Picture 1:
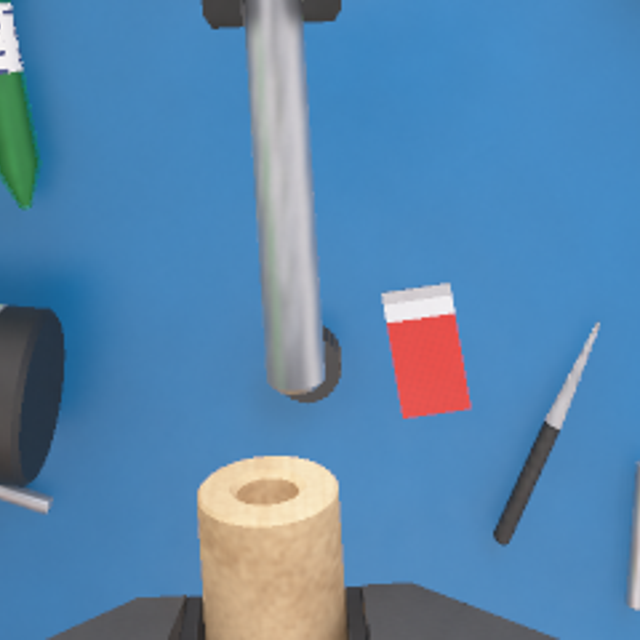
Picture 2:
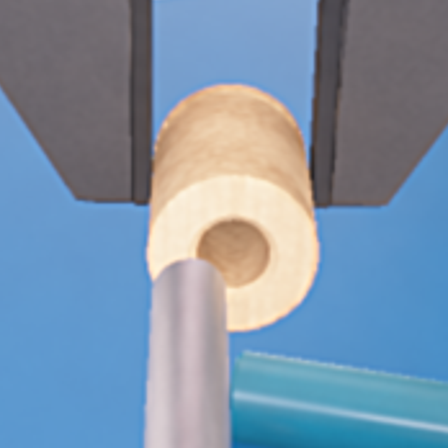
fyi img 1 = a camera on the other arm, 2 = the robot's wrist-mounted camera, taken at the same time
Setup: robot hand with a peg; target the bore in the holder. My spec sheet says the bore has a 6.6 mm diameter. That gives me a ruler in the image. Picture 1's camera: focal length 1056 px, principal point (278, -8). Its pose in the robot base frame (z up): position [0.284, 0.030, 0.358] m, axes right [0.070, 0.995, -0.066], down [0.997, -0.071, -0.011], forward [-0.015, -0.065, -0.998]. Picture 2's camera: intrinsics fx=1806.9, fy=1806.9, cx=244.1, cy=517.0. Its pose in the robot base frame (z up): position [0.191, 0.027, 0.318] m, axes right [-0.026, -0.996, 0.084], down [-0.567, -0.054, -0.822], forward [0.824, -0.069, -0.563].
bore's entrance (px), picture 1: (267, 486)
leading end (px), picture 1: (296, 385)
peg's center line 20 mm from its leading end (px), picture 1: (284, 190)
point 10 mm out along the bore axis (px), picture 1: (261, 391)
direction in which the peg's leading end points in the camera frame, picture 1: [0.06, 1.00, 0.01]
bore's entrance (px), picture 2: (233, 257)
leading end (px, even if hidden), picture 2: (189, 288)
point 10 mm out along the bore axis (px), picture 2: (235, 309)
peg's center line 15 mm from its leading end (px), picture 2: (188, 377)
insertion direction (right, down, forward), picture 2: [-0.02, -0.55, 0.84]
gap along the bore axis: 11.4 mm
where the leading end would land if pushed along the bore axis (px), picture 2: (190, 230)
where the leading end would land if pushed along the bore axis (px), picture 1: (303, 495)
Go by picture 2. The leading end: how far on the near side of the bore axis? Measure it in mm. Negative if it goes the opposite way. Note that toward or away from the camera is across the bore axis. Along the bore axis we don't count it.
2.6
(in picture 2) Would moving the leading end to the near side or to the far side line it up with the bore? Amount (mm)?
2.6 mm to the far side
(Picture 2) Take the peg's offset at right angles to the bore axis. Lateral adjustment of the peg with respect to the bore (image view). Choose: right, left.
Right
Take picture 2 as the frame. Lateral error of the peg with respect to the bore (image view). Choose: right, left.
Left
